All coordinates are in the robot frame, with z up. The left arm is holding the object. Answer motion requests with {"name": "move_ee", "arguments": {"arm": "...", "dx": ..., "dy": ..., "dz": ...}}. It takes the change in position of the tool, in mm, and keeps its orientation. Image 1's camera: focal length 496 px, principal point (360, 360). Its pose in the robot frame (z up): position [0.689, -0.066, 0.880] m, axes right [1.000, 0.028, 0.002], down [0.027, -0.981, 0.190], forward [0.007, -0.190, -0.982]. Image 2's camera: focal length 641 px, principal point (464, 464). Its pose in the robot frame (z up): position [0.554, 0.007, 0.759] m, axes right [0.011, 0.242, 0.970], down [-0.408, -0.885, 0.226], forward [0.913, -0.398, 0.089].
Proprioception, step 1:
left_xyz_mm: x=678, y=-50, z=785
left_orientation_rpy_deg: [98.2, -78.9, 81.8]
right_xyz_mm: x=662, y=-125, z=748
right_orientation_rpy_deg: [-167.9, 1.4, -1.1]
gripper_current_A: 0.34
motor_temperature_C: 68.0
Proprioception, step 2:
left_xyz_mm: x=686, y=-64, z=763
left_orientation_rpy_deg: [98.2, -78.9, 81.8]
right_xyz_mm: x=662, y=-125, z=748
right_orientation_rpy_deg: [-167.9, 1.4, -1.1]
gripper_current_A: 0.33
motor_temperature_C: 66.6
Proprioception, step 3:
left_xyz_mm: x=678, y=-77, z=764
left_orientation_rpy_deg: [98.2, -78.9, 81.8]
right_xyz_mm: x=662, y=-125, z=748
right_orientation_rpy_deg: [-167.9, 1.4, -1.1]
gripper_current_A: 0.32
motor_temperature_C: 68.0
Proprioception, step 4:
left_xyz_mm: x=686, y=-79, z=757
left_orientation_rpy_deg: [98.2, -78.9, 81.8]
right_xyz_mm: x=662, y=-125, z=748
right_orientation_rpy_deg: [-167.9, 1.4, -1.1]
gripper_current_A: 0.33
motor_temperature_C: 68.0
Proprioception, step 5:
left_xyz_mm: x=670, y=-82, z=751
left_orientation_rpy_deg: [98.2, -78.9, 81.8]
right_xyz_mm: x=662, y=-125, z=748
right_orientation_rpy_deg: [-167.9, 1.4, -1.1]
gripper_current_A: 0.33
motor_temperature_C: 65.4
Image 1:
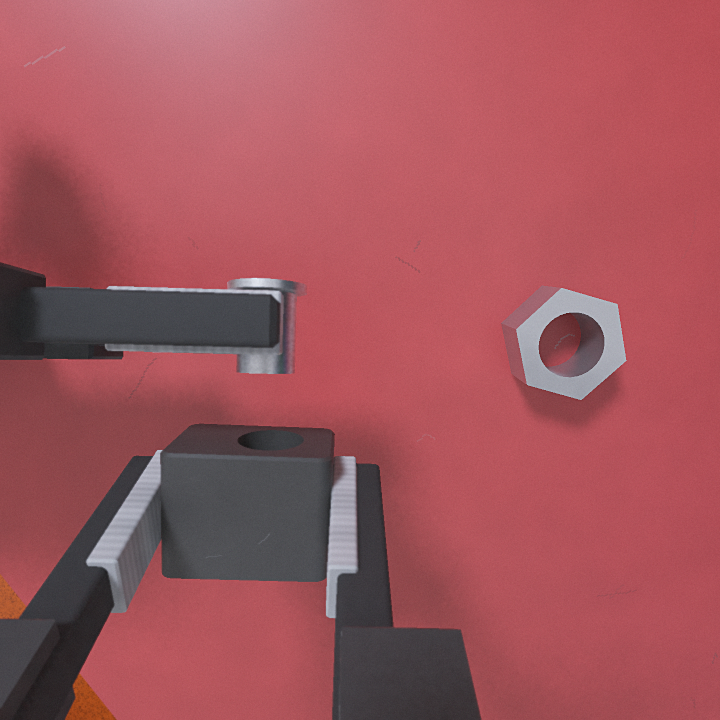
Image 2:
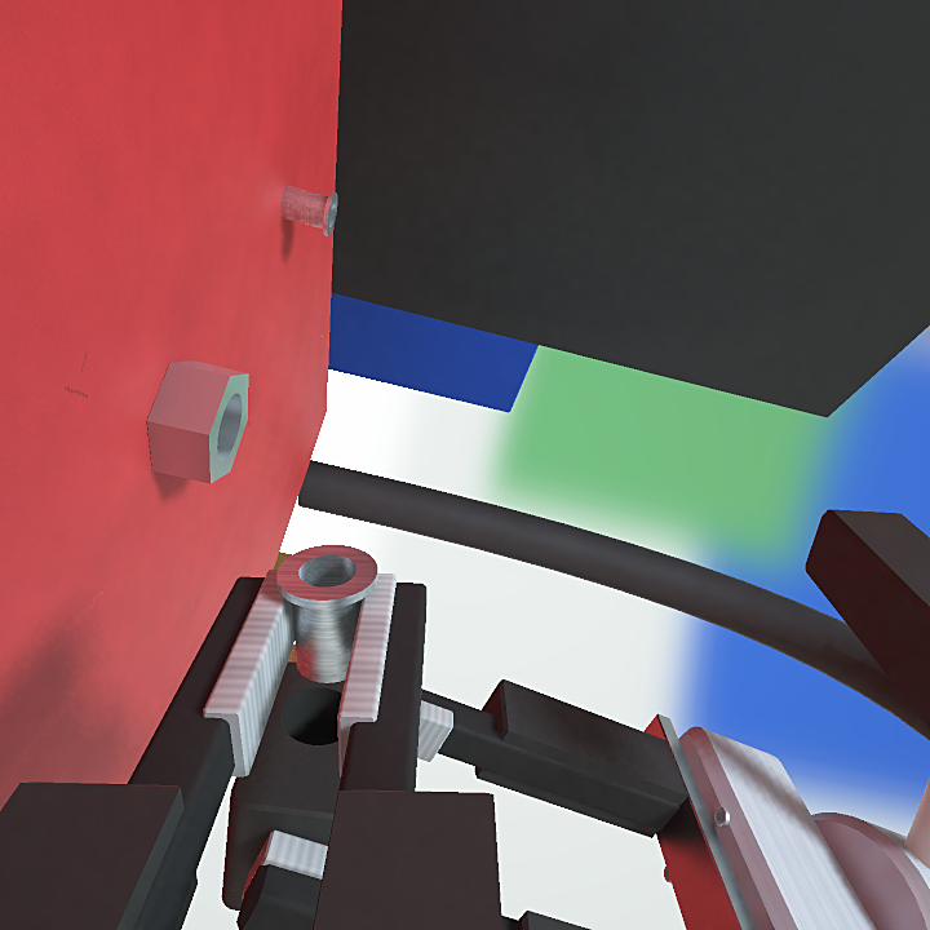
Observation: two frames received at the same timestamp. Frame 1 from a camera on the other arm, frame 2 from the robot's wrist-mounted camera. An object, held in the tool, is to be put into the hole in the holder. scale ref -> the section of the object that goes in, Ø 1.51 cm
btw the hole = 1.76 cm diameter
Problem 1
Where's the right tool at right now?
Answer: x=662, y=-125, z=748

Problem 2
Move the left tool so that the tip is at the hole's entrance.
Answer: {"name": "move_ee", "arguments": {"arm": "left", "dx": 1, "dy": -18, "dz": 0}}
